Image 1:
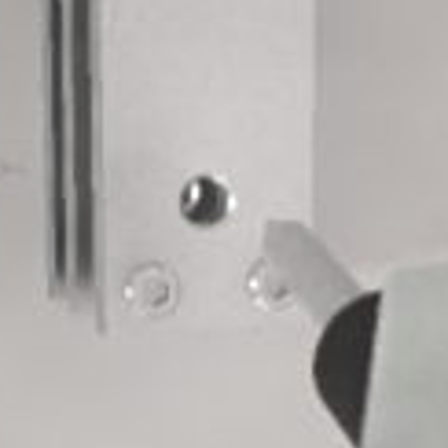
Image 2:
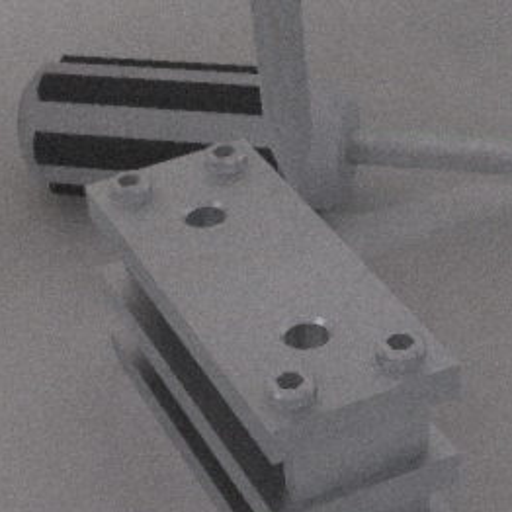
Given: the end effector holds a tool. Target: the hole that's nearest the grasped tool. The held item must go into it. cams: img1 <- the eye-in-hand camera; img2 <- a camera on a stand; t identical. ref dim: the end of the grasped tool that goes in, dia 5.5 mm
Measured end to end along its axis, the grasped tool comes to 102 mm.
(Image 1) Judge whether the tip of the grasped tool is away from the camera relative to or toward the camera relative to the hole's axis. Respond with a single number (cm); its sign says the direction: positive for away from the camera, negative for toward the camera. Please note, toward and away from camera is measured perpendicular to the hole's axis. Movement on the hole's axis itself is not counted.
0.0

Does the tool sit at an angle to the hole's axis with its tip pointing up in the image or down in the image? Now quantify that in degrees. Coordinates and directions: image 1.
up, 11 degrees

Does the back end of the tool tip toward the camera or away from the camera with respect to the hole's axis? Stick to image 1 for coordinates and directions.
toward

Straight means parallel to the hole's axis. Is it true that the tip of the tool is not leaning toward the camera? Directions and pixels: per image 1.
Yes

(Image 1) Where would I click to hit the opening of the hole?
(207, 202)

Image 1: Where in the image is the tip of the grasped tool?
(268, 222)

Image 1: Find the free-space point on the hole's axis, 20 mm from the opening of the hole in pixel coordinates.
(264, 220)

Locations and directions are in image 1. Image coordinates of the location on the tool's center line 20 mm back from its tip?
(319, 281)

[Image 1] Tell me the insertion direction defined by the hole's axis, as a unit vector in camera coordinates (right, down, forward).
[-0.45, -0.12, 0.89]

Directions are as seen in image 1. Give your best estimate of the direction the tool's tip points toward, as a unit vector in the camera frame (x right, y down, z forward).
[-0.34, -0.29, 0.89]

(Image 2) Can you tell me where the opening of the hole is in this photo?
(306, 332)

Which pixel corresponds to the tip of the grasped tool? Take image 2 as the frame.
(295, 189)

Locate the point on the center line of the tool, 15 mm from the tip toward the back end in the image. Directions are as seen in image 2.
(284, 91)

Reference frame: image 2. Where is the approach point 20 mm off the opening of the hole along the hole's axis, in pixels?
(296, 200)

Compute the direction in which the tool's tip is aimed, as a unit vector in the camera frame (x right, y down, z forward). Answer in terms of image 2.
[0.11, 0.60, 0.79]

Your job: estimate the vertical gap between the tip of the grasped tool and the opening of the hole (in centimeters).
2.2 cm

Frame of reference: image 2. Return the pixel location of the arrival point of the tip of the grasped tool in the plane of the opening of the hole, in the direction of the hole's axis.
(306, 333)

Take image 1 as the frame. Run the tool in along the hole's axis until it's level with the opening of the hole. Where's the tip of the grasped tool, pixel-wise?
(206, 203)
